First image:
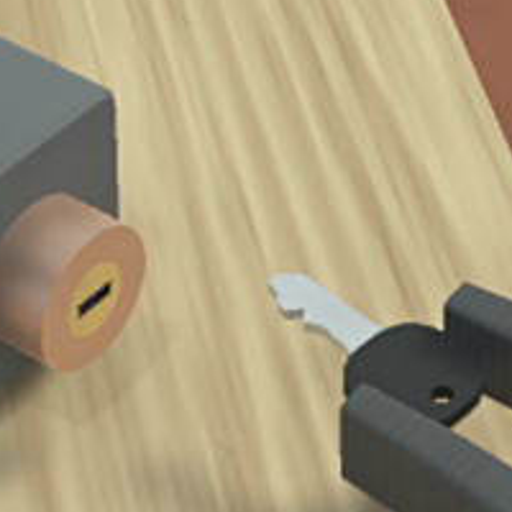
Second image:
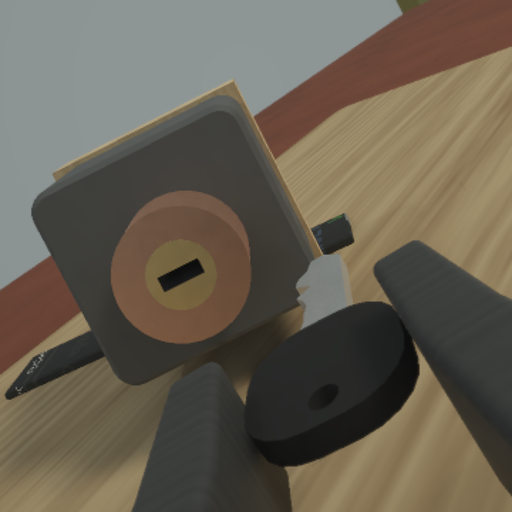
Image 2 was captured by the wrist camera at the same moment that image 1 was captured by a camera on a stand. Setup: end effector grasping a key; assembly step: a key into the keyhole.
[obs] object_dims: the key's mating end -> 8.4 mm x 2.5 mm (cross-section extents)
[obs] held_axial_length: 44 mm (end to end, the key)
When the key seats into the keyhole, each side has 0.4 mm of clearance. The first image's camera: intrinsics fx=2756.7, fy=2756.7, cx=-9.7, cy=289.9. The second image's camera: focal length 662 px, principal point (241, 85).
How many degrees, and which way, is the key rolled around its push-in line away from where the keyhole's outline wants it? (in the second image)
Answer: 4° counterclockwise.

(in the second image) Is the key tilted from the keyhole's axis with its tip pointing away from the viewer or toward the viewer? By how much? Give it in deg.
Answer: 5° toward

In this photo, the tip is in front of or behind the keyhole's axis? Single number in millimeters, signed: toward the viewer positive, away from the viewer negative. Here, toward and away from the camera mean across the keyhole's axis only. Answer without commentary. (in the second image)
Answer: 7.0

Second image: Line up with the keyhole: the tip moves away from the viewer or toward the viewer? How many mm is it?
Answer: 7.0 mm away

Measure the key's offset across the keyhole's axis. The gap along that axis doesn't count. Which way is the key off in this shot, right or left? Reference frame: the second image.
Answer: It's off to the right.

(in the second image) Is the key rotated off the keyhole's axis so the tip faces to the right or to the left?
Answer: Right

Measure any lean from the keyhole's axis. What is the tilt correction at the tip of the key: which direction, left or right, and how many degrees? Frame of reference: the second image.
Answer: Left, 6°
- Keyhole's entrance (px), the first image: (94, 299)
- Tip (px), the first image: (273, 282)
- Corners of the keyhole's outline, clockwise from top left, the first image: (77, 306), (111, 278), (111, 293), (77, 320)
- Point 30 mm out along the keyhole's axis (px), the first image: (230, 372)
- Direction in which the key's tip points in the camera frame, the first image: [-0.65, -0.50, 0.57]
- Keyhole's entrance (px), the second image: (181, 275)
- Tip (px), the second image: (320, 264)
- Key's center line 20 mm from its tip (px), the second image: (325, 322)
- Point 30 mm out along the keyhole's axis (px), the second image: (165, 341)
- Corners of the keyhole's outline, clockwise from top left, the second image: (156, 278), (197, 257), (205, 272), (164, 292)
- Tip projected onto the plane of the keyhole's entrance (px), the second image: (308, 233)
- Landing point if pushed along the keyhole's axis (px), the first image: (189, 240)

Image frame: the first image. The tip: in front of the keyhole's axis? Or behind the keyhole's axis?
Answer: Behind

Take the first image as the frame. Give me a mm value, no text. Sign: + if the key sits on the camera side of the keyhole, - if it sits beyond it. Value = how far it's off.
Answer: -20.7
